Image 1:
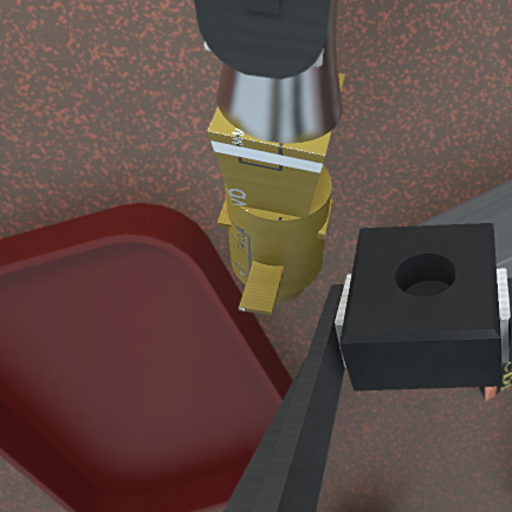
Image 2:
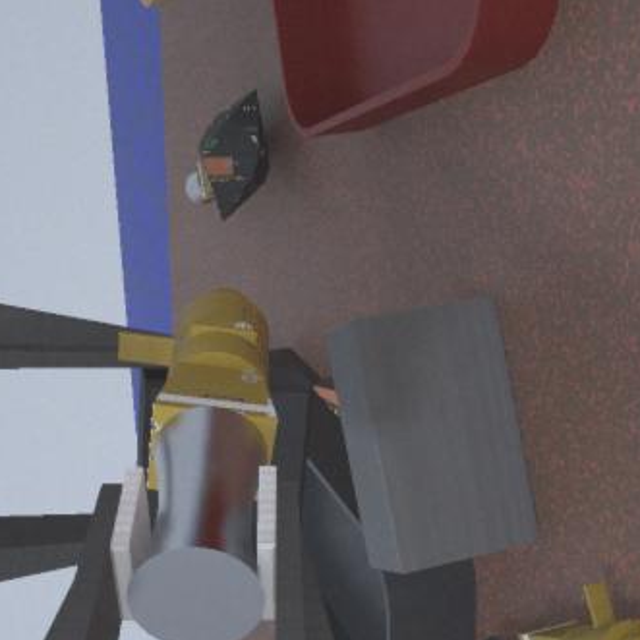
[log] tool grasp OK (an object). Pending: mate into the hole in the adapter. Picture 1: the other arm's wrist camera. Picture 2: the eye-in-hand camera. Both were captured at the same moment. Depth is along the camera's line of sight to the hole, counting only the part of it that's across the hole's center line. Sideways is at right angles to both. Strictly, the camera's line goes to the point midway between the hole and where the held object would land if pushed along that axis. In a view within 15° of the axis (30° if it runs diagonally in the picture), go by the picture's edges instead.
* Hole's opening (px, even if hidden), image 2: [225, 461]
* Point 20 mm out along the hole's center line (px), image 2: [241, 498]
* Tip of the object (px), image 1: [277, 282]
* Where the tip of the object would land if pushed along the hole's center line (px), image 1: [279, 288]
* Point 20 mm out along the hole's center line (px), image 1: [415, 192]
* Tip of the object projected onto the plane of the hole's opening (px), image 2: [223, 312]
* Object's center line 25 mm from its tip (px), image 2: [217, 386]
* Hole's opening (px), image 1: [425, 274]
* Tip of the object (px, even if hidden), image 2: [224, 313]

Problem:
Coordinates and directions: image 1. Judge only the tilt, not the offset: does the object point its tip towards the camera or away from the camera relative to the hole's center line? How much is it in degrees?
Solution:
14° away

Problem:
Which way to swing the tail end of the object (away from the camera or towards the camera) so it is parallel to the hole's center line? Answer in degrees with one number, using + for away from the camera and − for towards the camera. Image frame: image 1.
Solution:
14

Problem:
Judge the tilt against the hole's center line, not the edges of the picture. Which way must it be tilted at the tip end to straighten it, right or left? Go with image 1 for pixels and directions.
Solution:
right
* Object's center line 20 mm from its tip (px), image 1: [278, 214]
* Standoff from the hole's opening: 1.8 mm
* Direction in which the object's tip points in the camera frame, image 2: [-0.01, -0.60, 0.80]

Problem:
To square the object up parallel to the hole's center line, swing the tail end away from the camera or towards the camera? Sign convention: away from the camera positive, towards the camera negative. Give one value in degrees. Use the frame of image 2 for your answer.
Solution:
-10
